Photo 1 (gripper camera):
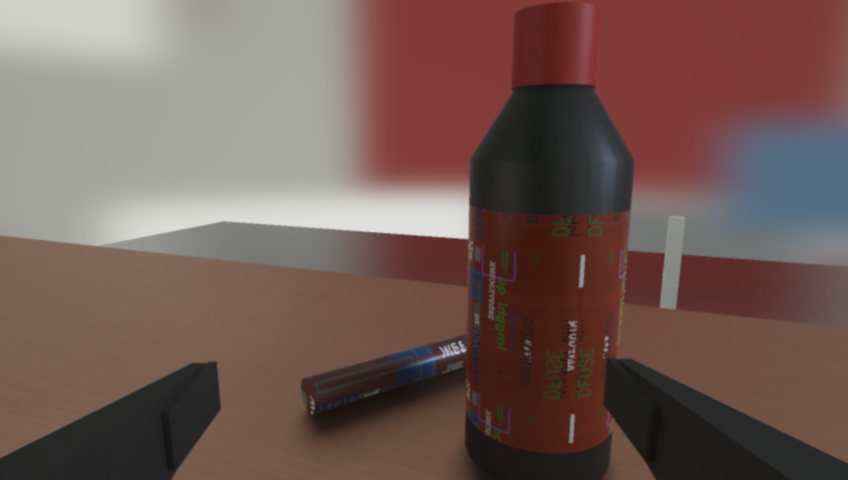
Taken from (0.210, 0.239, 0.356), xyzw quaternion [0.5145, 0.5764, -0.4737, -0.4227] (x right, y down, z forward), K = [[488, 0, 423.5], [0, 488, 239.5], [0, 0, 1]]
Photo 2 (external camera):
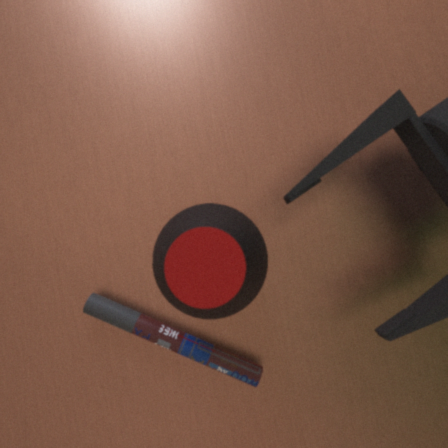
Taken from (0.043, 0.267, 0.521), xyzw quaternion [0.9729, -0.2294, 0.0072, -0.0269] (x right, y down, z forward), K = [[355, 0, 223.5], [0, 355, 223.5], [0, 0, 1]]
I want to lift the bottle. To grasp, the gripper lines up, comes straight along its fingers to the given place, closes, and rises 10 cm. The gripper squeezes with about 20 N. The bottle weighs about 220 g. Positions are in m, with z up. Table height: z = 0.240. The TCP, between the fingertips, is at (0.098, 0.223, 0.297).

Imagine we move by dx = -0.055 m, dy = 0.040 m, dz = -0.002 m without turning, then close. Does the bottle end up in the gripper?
Yes.
